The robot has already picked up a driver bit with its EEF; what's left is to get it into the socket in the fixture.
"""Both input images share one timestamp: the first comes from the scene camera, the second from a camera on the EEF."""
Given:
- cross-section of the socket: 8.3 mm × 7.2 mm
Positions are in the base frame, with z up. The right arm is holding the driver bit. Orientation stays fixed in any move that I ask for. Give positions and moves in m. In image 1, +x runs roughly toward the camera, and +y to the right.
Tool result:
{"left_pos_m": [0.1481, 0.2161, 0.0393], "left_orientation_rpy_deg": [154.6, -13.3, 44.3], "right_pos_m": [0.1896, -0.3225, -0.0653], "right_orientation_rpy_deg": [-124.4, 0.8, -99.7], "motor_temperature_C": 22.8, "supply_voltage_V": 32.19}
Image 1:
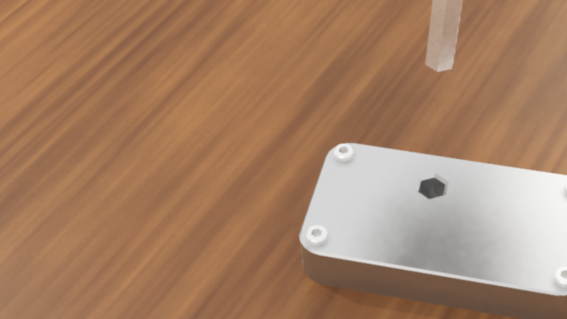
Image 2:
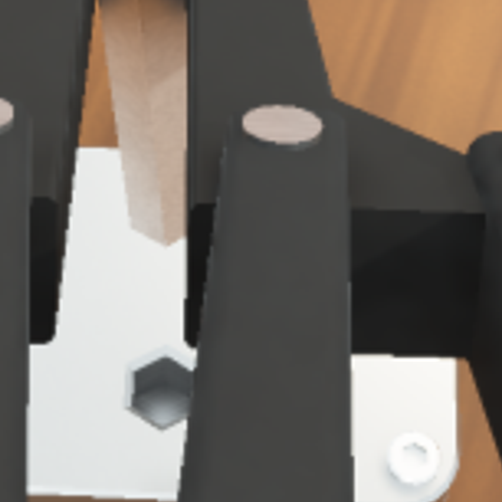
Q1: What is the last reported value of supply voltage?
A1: 32.19 V
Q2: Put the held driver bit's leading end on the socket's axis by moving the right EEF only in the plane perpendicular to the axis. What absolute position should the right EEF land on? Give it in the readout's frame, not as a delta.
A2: [0.1903, -0.3226, -0.0653]
